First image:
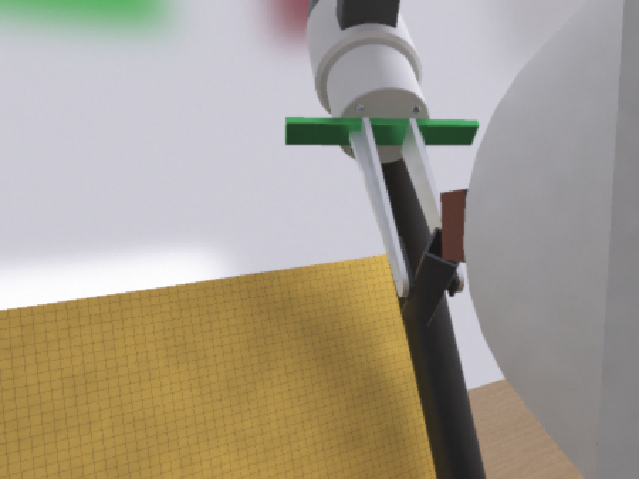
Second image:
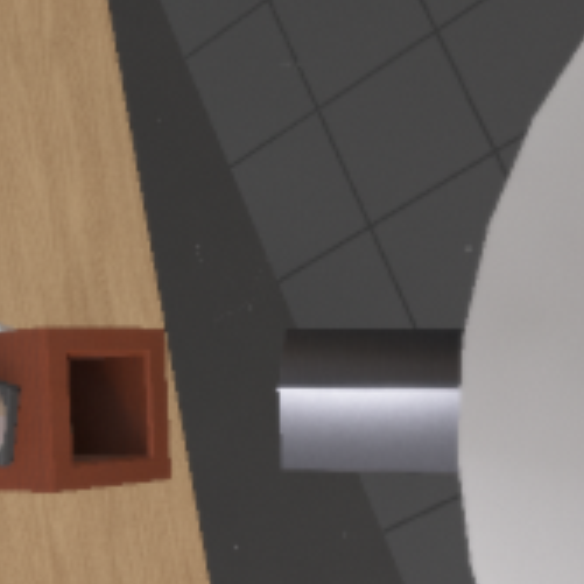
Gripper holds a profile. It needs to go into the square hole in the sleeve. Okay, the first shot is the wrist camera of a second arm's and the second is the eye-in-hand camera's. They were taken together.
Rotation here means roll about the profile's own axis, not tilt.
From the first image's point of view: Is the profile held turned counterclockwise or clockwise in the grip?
Clockwise
